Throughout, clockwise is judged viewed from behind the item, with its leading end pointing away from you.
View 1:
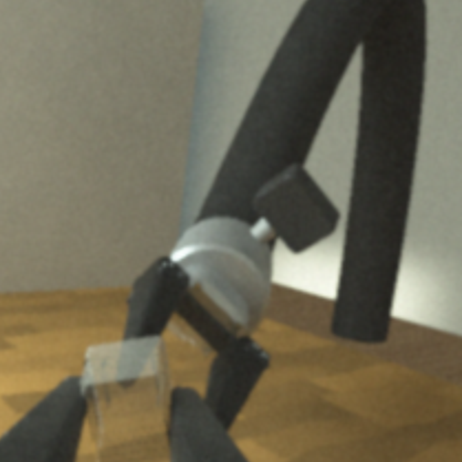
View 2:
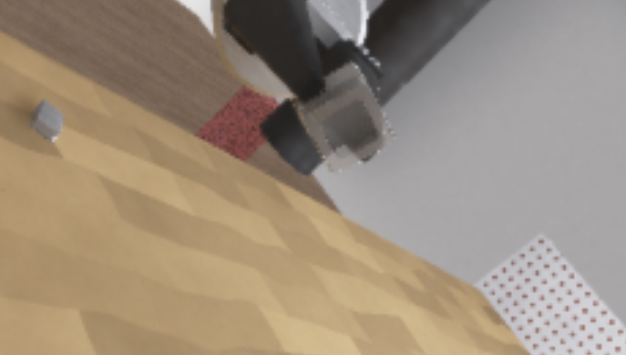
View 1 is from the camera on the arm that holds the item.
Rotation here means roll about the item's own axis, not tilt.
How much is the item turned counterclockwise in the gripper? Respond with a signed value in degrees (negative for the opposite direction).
+15

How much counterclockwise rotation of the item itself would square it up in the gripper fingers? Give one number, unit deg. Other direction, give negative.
-15
